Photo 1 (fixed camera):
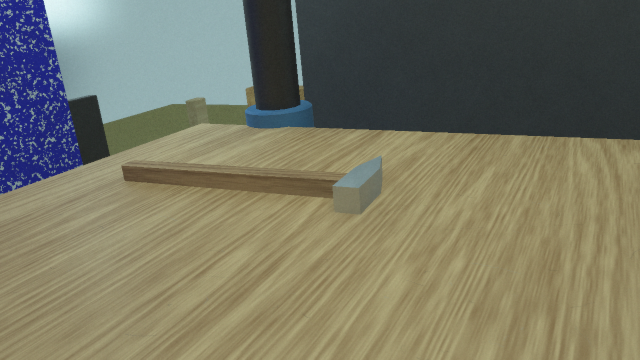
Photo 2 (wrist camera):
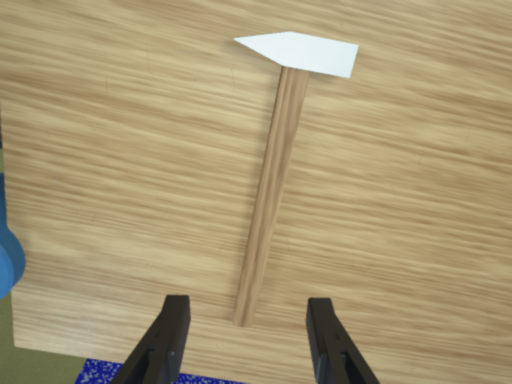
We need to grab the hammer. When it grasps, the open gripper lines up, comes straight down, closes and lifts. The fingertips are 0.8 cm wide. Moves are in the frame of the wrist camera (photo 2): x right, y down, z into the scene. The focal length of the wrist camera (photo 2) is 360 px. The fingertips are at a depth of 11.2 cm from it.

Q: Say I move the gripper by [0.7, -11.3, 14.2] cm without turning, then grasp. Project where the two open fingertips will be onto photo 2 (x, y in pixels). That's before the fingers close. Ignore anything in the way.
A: [237, 82] and [288, 83]

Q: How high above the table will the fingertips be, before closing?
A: 0.5 cm

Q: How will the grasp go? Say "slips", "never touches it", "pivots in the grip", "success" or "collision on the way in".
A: collision on the way in

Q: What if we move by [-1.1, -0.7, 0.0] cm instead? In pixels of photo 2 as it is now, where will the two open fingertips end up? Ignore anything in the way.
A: [154, 283] and [270, 285]

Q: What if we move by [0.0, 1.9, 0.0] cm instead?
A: [190, 369] and [306, 371]

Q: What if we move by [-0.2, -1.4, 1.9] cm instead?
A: [194, 251] and [293, 253]

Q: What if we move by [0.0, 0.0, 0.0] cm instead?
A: [190, 307] and [306, 309]

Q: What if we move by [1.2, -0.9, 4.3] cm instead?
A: [235, 253] and [319, 255]

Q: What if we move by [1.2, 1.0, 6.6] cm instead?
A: [239, 283] and [311, 285]
